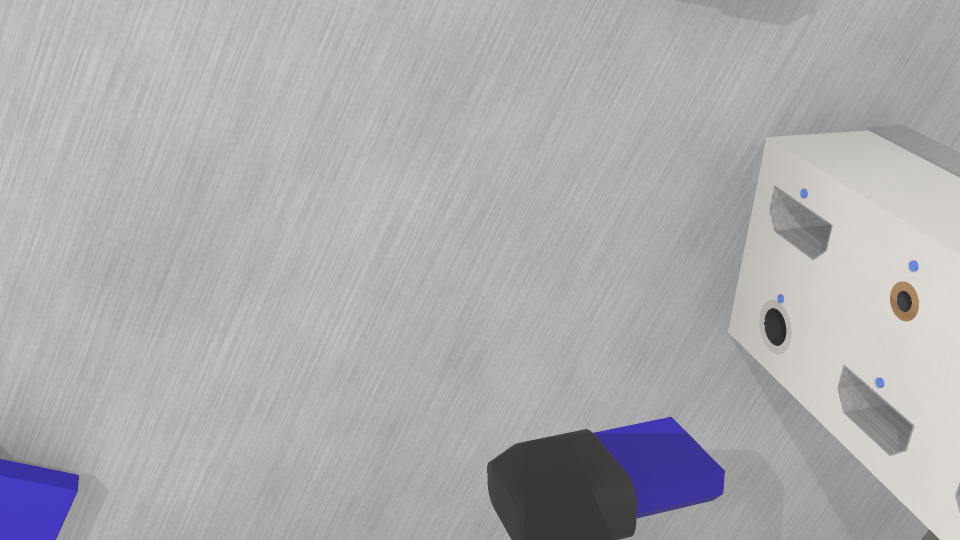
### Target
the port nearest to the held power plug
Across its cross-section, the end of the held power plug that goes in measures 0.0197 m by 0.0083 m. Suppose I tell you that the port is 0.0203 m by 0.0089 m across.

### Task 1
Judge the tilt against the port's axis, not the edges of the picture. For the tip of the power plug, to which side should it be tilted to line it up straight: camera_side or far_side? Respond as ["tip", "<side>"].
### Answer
["tip", "far_side"]
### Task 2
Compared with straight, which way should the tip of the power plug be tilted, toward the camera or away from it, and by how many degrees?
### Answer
Away from the camera, 2°
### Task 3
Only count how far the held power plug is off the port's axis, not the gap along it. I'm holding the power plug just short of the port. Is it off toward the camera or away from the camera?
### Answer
It's off away from the camera.
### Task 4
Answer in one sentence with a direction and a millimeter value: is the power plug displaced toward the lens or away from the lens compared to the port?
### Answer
It is displaced 4 mm away from the lens.
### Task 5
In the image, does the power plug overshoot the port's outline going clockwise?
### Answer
No.
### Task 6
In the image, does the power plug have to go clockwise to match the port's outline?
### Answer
Yes.
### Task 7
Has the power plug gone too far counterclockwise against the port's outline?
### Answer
Yes
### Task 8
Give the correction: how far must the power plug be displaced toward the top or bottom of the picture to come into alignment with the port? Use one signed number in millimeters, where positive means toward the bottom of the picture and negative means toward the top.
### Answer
-3 mm
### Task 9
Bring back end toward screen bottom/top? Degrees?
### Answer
Toward screen top, 3°
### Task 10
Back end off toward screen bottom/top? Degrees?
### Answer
Toward screen bottom, 3°
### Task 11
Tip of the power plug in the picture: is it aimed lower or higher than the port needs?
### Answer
higher
